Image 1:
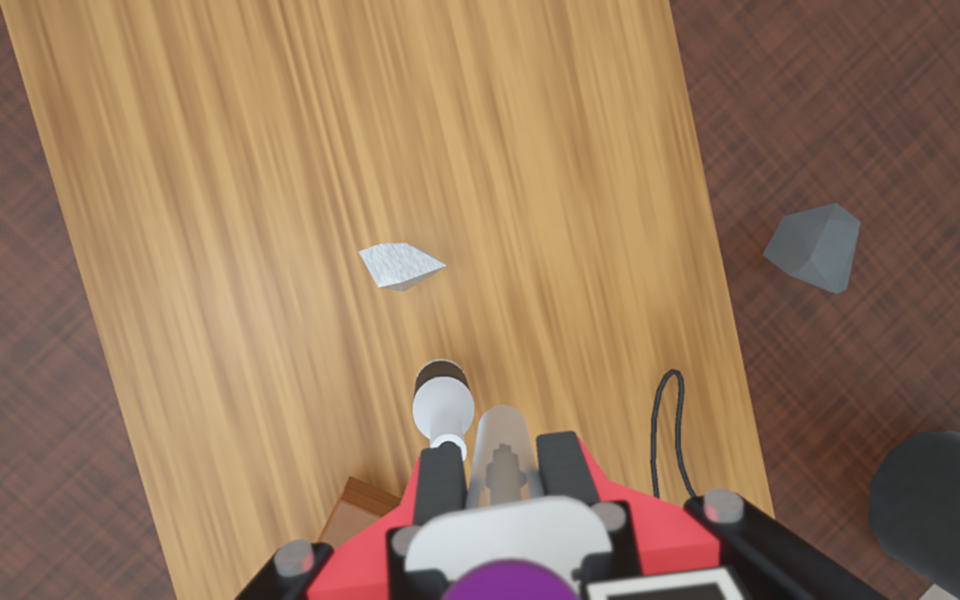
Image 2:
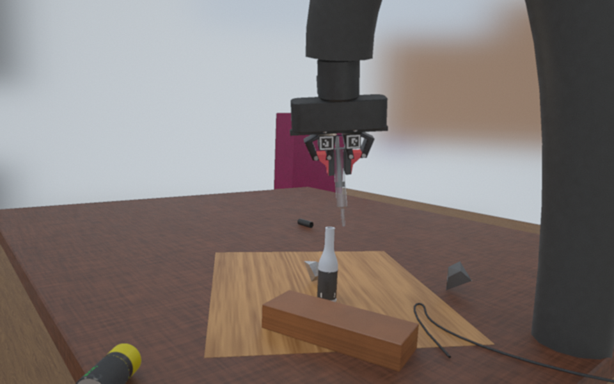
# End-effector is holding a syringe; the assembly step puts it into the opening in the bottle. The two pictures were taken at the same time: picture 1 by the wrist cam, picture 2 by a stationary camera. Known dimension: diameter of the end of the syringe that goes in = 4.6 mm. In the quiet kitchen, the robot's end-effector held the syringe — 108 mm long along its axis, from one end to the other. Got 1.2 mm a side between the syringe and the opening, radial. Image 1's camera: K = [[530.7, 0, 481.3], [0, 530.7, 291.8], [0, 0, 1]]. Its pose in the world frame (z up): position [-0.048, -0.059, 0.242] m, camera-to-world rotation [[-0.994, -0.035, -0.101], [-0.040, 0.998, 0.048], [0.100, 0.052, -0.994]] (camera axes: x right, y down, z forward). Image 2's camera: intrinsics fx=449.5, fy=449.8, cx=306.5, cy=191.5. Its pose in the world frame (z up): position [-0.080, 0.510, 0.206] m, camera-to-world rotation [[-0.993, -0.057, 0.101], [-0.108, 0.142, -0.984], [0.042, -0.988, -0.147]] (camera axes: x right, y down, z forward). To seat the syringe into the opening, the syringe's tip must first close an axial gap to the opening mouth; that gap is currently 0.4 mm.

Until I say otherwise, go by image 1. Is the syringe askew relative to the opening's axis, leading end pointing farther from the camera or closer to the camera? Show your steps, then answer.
Leading end at (502, 410)
50 mm back along its center line: (504, 460)
If it were straight, that would be at (536, 479)
The difference has a component of 26.2 px closer to the camera
At about 4.86 px/mm, that's 26.2 / 4.86 = 5.4 mm
Its tail end leans asin(5.4 / 50) = 6° that way, so its leading end points farther from the camera
Answer: farther

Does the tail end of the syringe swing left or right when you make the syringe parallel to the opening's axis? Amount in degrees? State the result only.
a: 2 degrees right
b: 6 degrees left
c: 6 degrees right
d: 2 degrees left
c

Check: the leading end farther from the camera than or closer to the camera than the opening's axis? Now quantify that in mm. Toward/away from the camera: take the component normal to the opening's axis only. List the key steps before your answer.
Image 1: leading end at (502, 410), opening at (448, 452)
Image 2: leading end at (343, 225), opening at (330, 227)
Let g be the gap along the axis, d the offset away from image 1's camera, and s the offset to the right in image 1
s ≈ 18.4 mm
In image 1 it looks -9.6 mm out along the axis: 0.34 g + 0.93 d - 0.16 s = -9.6
In image 2 it looks 3.1 mm out along the axis: 0.97 g - 0.22 d + 0.06 s = 3.1
Solving: g = 0.4 mm, d = -7.3 mm
Answer: 7.3 mm closer
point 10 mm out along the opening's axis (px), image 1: (449, 465)
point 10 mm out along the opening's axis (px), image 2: (330, 219)
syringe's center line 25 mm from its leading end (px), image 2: (342, 205)
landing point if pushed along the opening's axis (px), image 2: (343, 226)
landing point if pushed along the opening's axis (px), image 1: (501, 410)

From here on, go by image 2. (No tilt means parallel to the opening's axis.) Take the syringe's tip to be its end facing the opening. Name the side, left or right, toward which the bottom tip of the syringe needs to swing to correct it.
left

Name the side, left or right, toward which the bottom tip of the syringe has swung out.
right
